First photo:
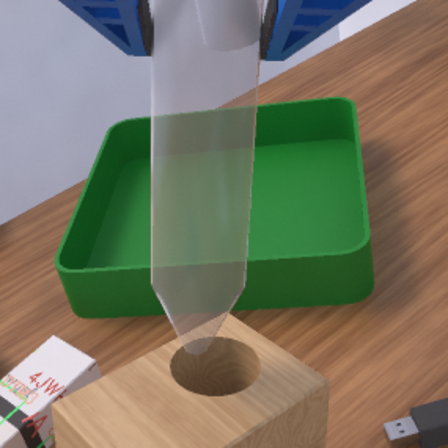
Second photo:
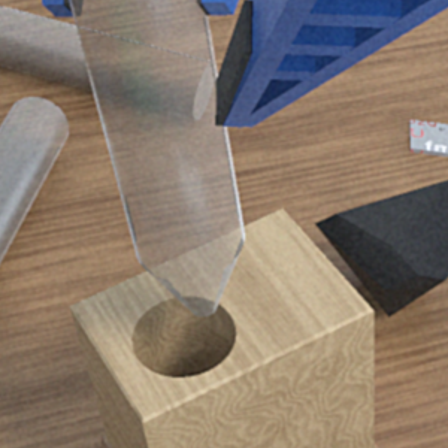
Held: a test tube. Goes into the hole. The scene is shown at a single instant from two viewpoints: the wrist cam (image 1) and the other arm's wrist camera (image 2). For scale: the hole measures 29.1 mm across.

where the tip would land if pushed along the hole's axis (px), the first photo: (196,371)
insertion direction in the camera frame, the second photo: [0.17, 0.68, 0.72]
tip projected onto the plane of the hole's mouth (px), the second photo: (207,329)
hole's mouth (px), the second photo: (183,335)
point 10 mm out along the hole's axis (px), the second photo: (179,312)

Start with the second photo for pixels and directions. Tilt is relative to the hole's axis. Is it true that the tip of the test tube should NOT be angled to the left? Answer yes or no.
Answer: no

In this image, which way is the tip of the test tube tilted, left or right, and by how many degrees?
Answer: Right, 2.1 degrees
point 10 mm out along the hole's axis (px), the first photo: (215,339)
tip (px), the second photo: (203,307)
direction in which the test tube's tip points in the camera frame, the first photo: [-0.04, 0.91, 0.41]
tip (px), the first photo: (195,347)

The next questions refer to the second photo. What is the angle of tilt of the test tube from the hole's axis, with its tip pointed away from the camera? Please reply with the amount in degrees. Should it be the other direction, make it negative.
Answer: -1.5

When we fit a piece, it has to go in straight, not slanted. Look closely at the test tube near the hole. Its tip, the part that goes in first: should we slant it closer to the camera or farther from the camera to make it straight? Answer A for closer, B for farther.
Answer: B
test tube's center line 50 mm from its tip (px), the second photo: (174,169)
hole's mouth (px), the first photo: (215,364)
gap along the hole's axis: 9.5 mm

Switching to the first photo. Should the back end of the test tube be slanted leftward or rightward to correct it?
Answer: It should be slanted leftward.

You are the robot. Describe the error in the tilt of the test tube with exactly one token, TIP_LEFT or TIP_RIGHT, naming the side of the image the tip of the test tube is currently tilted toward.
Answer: TIP_LEFT
